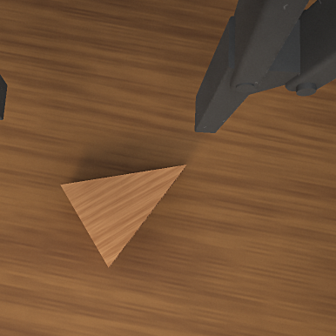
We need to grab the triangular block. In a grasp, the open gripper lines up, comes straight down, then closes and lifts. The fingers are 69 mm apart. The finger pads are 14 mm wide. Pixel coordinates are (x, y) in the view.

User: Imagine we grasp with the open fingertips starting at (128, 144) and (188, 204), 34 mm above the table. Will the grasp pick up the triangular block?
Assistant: No
